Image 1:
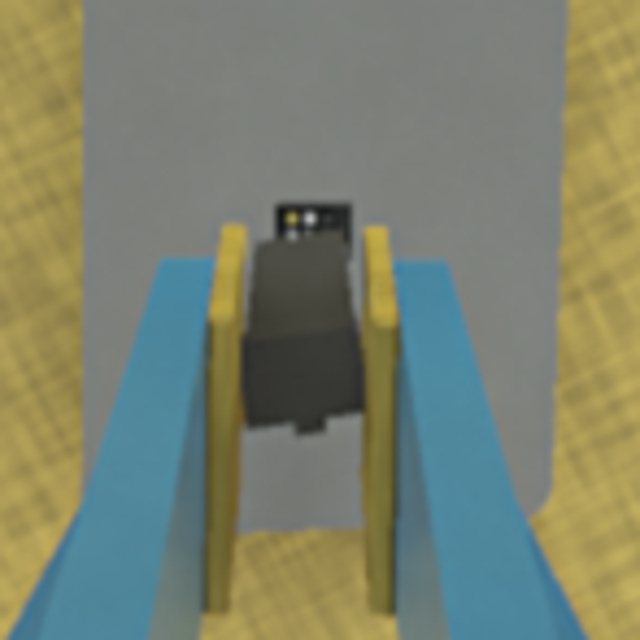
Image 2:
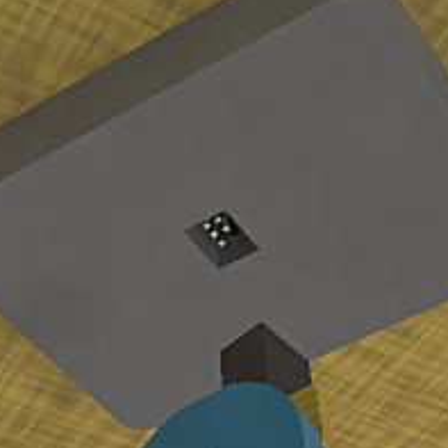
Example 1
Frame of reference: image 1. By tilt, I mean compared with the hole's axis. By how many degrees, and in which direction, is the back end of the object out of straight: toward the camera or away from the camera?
6°, toward the camera
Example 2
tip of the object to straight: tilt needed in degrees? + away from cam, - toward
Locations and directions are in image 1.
-6°
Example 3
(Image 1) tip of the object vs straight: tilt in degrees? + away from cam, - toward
+6°
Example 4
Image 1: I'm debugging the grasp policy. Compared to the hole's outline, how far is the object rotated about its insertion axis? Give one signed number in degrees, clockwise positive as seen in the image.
-9°
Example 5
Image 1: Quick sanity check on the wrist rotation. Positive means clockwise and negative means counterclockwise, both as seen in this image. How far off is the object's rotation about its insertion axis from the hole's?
-9°
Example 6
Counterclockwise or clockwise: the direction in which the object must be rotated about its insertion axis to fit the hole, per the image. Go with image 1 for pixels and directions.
clockwise
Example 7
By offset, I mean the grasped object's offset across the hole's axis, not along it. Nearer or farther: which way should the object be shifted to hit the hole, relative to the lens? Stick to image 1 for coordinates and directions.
Farther
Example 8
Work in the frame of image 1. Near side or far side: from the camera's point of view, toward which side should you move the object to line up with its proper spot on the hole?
Far side
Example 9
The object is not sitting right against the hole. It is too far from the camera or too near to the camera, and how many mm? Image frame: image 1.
Too near to the camera, by 8 mm.
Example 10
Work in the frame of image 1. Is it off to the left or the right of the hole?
left
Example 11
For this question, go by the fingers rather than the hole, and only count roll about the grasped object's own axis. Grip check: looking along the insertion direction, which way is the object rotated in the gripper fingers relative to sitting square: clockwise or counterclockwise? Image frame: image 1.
Counterclockwise
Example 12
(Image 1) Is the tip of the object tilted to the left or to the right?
The tip is tilted to the right.
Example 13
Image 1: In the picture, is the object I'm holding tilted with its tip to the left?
No
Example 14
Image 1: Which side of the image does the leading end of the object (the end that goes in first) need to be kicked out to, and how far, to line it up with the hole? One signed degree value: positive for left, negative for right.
4°
